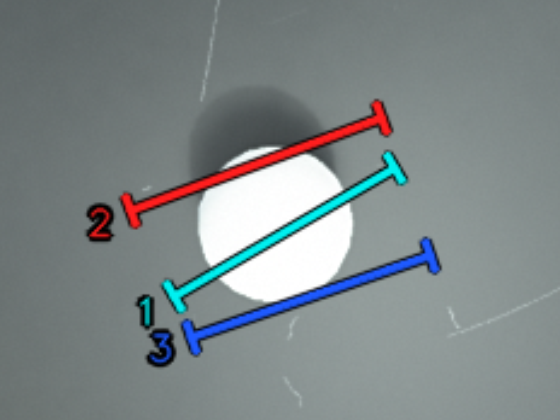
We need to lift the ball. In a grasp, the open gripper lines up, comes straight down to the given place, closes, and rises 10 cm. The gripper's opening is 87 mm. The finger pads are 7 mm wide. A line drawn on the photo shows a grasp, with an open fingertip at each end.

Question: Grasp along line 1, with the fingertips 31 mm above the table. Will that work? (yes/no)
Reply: yes
